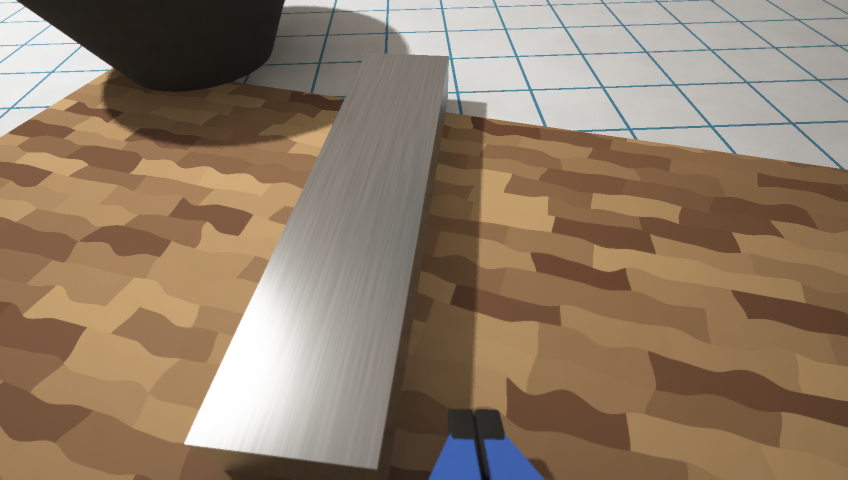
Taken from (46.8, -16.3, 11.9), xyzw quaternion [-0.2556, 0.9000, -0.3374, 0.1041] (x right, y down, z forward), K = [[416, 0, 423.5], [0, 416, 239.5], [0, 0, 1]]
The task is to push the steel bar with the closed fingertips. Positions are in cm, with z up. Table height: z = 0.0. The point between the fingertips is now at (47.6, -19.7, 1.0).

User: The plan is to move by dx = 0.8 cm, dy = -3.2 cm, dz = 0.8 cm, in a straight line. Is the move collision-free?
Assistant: Yes.

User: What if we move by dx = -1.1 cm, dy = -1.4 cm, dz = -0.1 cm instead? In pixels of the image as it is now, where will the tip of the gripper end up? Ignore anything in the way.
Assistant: (533, 404)

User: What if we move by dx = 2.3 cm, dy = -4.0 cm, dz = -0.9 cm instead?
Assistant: (463, 294)

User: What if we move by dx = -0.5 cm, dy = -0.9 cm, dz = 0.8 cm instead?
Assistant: (510, 398)
